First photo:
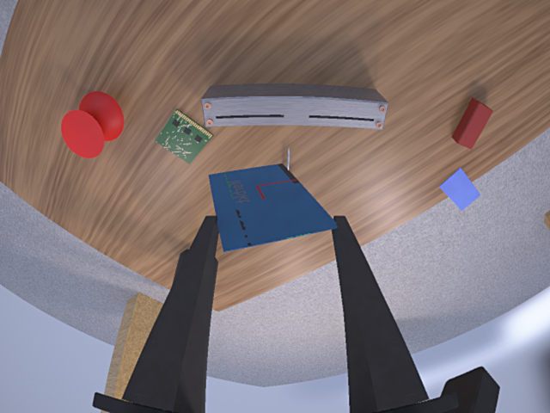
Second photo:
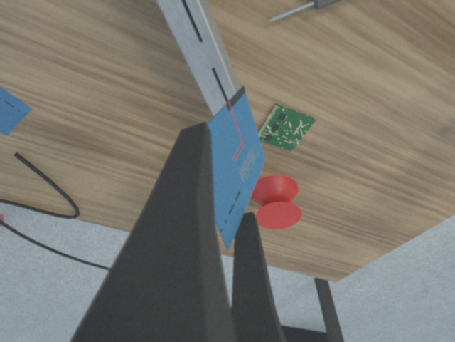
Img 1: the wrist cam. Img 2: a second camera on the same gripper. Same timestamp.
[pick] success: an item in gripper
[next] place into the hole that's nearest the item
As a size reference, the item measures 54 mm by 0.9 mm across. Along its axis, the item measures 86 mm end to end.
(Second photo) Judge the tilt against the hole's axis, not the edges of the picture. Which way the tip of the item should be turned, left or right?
It should be turned to the left.
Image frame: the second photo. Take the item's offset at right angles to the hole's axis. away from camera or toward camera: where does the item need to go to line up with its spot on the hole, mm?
away from camera, 5.6 mm
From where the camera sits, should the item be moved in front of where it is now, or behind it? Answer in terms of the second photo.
behind
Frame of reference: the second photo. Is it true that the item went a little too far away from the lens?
No
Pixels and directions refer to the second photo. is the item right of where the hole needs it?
yes
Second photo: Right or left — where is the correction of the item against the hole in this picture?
Left
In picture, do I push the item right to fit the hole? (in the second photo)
No
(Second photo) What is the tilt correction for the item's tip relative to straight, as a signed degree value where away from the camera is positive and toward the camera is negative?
-12.9°
